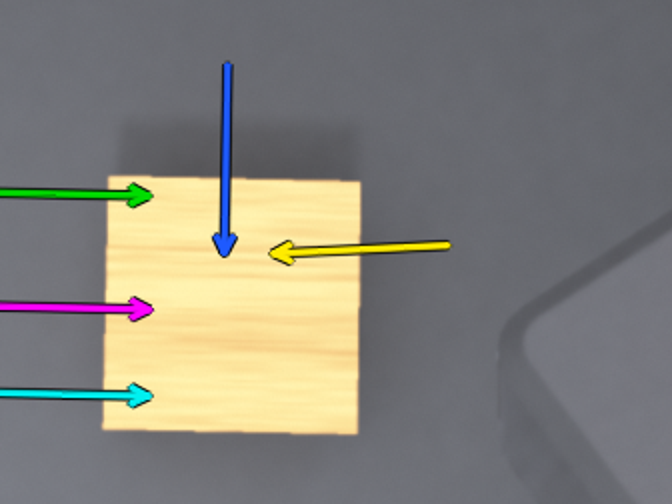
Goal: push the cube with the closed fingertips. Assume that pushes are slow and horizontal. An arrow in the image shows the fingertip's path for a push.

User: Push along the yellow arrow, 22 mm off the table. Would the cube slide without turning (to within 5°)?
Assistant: No.
